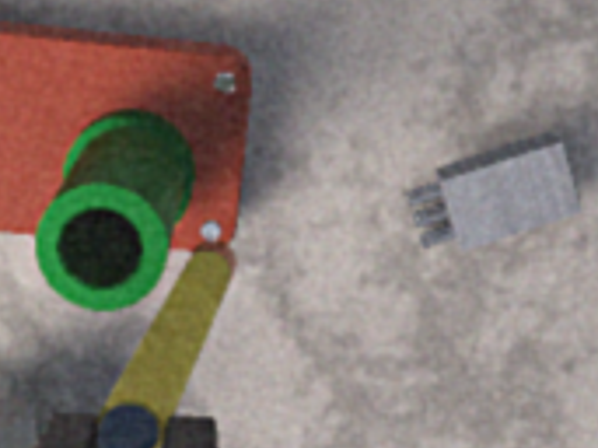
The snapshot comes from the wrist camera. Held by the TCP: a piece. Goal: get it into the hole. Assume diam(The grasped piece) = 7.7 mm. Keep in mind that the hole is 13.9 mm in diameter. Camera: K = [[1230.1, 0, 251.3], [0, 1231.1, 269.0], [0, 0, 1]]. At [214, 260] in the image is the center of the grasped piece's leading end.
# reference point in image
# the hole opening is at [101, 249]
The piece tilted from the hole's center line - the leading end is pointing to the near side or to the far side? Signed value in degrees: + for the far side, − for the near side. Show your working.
Leading end at [214, 260]
50 mm back along its center line: [161, 366]
If it were straight, that would be at [200, 387]
The difference has a component of 10.0 px to the near side
At about 7.31 px/mm, that's 10.0 / 7.31 = 1.4 mm
Its back end leans asin(1.4 / 50) = 2° that way, so its leading end points to the far side
Answer: +2
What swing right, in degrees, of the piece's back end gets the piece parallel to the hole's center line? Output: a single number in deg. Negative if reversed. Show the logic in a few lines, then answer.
Leading end at [214, 260]
50 mm back along its center line: [161, 366]
If it were straight, that would be at [200, 387]
The difference has a component of 42.3 px left
At about 7.97 px/mm, that's 42.3 / 7.97 = 5.3 mm
Its back end leans asin(5.3 / 50) = 6° that way, so its leading end points right
Answer: +6
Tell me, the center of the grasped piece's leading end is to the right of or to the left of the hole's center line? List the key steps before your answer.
Leading end at [214, 260], hole at [101, 249]
Gap along the axis ≈ 4.2 mm
Pushed straight in, it lands at [215, 252]
Its miss has a component of 111.4 px right
Scale that way ≈ 5.99 px/mm
Offset = 111.4 / 5.99 = 18.6 mm
Answer: right
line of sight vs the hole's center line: 20°
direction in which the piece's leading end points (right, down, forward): [0.10, -0.27, 0.96]
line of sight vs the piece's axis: 17°
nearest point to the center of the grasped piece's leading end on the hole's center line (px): [98, 256]
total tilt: 6°
